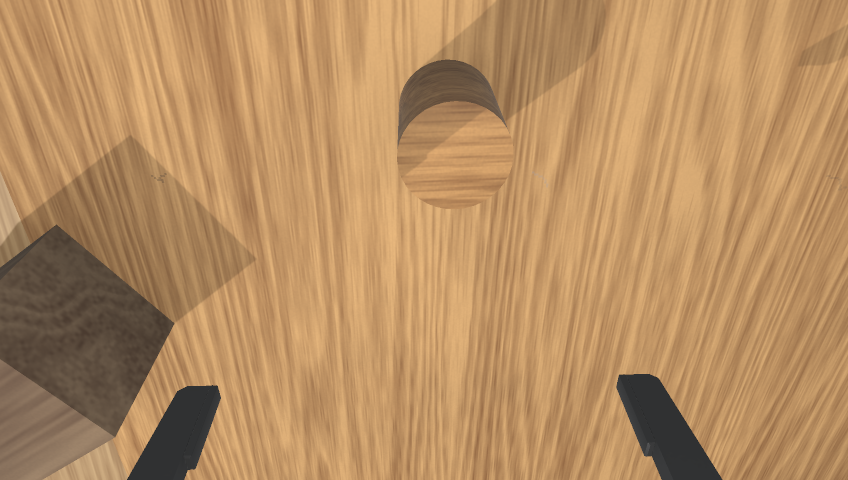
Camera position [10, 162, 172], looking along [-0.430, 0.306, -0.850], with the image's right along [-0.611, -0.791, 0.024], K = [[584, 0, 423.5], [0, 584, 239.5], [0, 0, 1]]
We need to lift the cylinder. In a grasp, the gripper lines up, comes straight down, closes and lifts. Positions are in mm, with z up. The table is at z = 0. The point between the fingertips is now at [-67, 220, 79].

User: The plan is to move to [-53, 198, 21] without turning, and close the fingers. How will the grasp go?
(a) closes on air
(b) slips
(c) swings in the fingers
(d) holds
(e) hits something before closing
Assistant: b

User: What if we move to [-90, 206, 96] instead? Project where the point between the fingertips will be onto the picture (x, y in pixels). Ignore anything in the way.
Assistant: [542, 476]

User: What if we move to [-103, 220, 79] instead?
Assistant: [510, 467]

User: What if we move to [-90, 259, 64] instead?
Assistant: [358, 455]

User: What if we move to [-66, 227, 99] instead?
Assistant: [390, 476]
